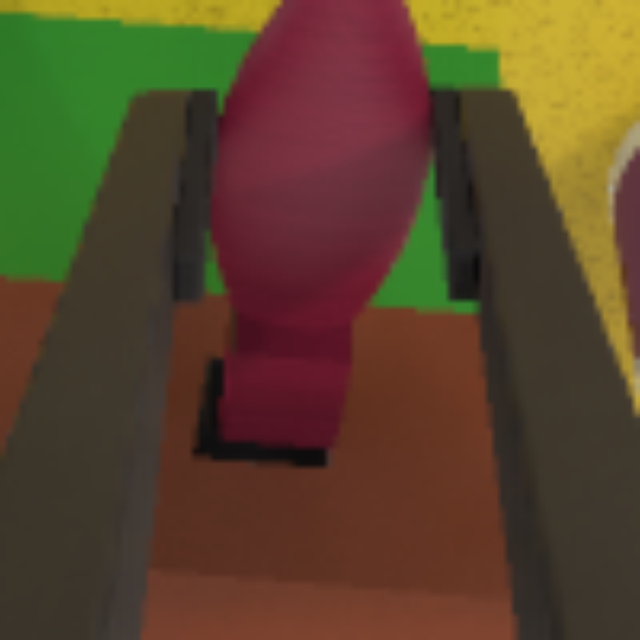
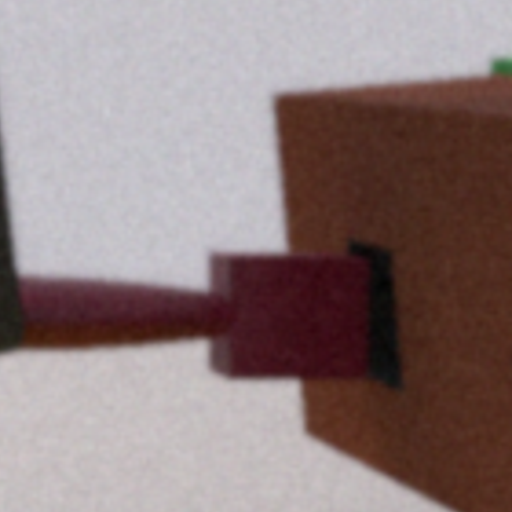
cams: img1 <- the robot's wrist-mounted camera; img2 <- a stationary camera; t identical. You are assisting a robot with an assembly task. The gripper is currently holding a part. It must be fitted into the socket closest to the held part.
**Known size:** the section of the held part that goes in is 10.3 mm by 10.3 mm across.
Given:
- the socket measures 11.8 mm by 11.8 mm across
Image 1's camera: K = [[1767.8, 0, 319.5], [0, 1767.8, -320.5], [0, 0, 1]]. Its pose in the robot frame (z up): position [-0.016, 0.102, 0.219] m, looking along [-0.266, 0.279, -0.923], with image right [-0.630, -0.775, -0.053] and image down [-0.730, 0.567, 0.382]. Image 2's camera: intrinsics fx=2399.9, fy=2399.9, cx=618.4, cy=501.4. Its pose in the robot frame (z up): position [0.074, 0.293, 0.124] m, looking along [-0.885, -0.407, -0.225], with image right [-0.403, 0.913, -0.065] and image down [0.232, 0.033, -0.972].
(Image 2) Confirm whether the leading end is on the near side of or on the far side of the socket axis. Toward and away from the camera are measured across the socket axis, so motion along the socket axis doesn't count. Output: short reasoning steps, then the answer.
Image 2: leading end at (354, 315), socket at (374, 313)
Image 1: leading end at (278, 398), socket at (266, 410)
Let g be the gap along the axis, d the offset away from image 2's camera, and s the offset downward in image 2
s ≈ -0.1 mm
In image 2 it looks 1.8 mm out along the axis: 0.95 g + 0.3 d = 1.8
In image 1 it looks 1.1 mm across the axis (right is positive): 0.99 d - 0.11 s = 1.1
Solving: g = 1.5 mm, d = 1.1 mm
So: Far side
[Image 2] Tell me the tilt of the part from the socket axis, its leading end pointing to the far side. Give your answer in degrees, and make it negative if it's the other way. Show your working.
If it were straight, the part would be seen about 73° from end-on
It's seen about 77° from end-on
Its back end leans 77 - 73 = 4° to the far side, so its leading end points to the near side
So: -4
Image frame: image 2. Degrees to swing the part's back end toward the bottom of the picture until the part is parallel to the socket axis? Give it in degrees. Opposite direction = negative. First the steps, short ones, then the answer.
Leading end at (354, 315)
20 mm back along its center line: (120, 313)
If it were straight, that would be at (125, 344)
The difference has a component of 31.0 px toward the top of the picture
At about 12.03 px/mm, that's 31.0 / 12.03 = 2.6 mm
Its back end leans asin(2.6 / 20) = 7° that way, so its leading end points toward the bottom of the picture
So: 7
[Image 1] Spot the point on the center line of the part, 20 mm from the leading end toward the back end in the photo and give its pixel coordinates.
(305, 244)
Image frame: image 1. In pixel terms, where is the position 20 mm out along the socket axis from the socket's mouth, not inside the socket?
(275, 236)
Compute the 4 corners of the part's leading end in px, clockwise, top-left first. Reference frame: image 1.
(228, 348), (331, 358), (331, 449), (222, 439)
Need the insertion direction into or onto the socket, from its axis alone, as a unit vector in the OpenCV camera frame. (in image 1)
[-0.05, 0.92, 0.38]
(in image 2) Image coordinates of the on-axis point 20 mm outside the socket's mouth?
(146, 342)
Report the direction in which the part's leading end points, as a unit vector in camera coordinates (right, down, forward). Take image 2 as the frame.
[0.94, -0.02, 0.33]
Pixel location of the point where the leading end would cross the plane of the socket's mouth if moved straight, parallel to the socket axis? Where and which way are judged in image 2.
(371, 313)
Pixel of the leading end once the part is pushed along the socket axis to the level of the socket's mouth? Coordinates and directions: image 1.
(277, 410)
